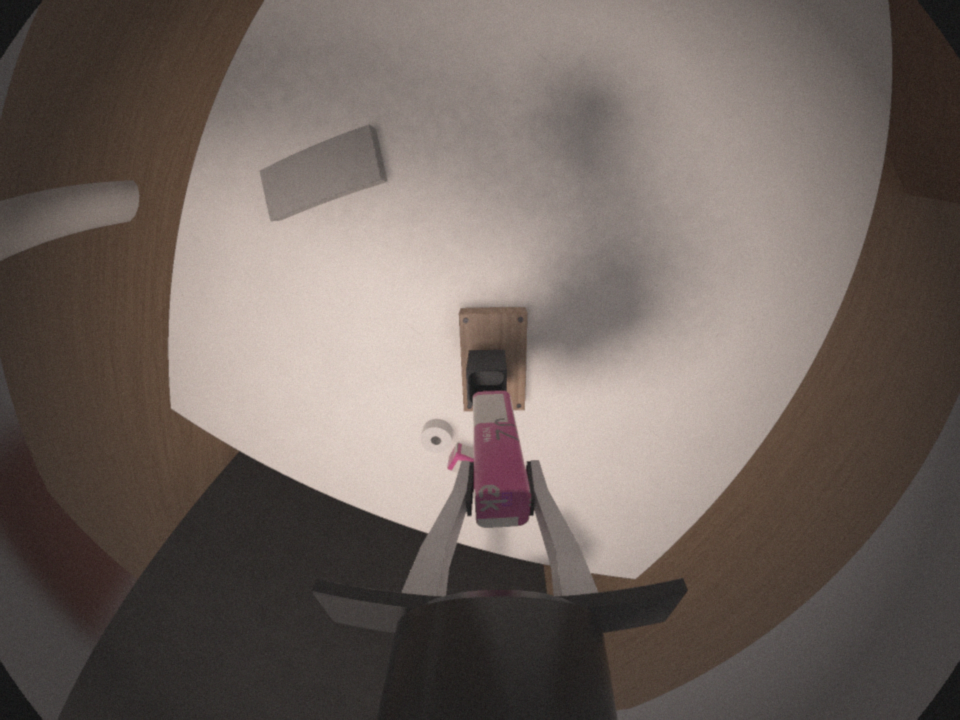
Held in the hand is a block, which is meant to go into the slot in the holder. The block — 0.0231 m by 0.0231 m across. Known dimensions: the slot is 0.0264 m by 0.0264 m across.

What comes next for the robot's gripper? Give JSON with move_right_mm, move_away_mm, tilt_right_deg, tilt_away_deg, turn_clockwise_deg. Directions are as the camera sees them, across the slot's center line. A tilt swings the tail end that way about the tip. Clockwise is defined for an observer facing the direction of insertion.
{"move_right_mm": -3.4, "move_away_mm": 4.6, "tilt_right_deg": -3, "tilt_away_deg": 0, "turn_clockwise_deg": 0}
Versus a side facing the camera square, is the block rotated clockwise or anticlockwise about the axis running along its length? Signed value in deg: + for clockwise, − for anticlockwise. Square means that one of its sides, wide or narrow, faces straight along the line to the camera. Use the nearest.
4
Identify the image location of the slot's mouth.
(486, 388)
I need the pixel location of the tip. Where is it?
(491, 407)
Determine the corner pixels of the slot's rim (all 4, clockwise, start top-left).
(467, 371), (505, 371), (505, 404), (469, 404)
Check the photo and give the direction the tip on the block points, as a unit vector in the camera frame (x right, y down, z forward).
[-0.02, -0.38, 0.92]
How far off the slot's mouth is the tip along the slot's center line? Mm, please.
34.8 mm
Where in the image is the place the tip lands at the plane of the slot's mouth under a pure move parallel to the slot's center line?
(491, 382)
